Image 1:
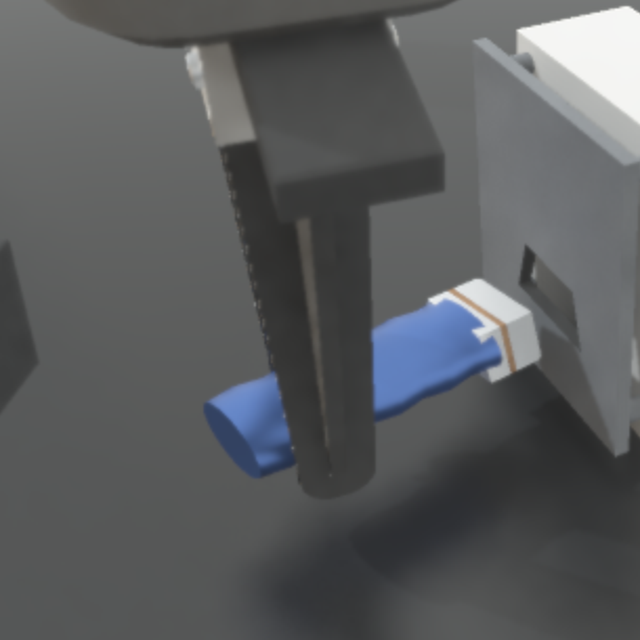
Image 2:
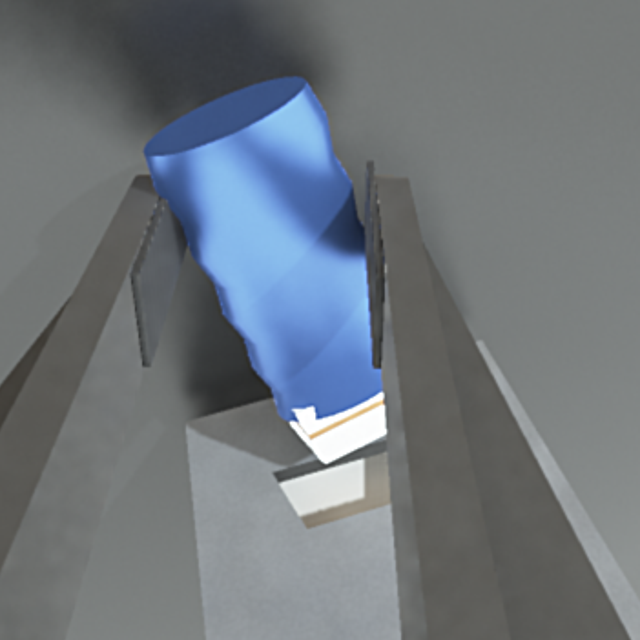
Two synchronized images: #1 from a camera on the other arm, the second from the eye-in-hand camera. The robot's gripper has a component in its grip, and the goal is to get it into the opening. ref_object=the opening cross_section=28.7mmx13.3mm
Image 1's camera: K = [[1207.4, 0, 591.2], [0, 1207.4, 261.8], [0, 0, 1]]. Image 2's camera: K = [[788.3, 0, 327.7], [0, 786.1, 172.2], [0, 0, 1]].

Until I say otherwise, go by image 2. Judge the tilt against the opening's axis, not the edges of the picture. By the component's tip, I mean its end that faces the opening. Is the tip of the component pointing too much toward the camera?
No
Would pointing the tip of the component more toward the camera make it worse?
No
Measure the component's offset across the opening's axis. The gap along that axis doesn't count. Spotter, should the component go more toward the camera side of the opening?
Yes
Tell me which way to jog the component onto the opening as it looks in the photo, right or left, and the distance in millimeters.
Left, 3.0 millimeters
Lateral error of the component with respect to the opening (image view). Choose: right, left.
Right
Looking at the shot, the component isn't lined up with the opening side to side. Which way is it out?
Right
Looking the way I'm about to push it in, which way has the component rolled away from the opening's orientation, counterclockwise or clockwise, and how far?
Counterclockwise, 4°.
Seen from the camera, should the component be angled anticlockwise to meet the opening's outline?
No
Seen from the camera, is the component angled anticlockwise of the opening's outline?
Yes
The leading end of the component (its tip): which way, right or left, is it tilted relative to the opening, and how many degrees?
Right, 10°
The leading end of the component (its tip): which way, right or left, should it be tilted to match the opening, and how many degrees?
Left, 10°
